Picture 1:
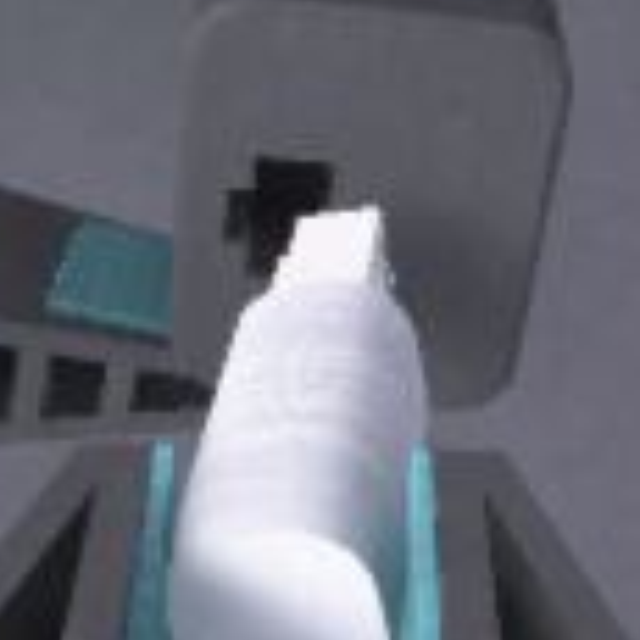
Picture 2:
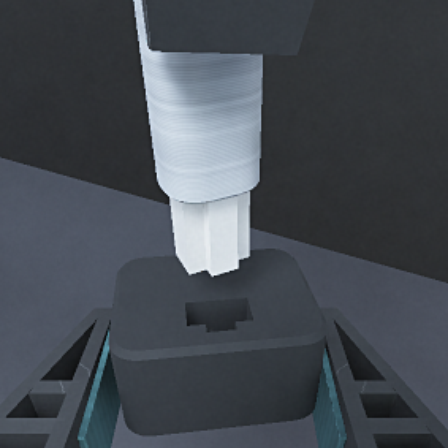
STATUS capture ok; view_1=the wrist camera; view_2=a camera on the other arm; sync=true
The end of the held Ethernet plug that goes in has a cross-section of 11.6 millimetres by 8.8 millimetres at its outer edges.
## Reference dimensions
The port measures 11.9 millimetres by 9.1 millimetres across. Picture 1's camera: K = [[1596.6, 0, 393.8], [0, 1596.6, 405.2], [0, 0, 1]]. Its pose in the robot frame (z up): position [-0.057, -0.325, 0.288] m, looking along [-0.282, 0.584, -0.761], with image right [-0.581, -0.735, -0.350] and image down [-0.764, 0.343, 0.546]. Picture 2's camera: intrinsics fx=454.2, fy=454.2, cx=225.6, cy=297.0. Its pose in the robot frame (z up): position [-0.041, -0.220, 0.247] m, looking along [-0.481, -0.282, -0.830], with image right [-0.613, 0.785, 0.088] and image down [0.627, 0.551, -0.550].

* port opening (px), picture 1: (289, 221)
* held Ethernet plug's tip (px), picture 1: (352, 274)
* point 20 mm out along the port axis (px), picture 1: (279, 347)
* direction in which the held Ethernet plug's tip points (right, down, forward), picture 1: [0.08, -0.55, 0.83]
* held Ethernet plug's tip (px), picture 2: (212, 256)
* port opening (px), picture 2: (218, 311)
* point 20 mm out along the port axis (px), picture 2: (216, 210)
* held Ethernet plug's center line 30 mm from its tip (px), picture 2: (203, 82)
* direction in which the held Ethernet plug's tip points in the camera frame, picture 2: [0.02, 0.75, 0.66]
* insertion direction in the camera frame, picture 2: [0.01, 0.81, 0.59]
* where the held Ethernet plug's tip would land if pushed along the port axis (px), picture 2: (213, 294)
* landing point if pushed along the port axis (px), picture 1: (353, 225)
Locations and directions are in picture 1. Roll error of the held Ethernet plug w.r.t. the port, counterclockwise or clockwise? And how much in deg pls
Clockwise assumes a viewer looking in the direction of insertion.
counterclockwise, 17 deg
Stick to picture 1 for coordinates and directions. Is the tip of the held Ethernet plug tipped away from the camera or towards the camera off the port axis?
away
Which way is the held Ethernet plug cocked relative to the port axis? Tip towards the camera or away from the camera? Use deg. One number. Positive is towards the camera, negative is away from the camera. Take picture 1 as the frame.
-2
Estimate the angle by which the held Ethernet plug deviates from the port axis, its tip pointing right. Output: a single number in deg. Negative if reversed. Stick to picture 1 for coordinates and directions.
5
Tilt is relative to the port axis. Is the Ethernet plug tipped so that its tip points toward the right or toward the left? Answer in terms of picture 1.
Its tip points toward the right.
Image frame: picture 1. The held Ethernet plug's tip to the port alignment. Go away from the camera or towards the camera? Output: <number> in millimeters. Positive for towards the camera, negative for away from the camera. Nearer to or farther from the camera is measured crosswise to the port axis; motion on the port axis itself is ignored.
0
